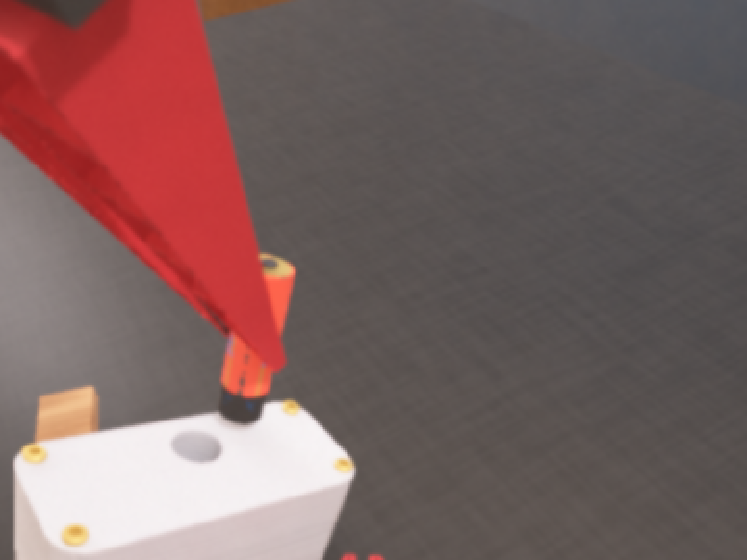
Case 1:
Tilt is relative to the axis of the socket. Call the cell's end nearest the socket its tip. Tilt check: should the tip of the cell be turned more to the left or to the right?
left

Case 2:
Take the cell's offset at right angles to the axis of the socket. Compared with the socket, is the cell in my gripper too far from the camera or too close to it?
It's too far from the camera.

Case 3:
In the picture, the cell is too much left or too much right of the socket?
Too much right
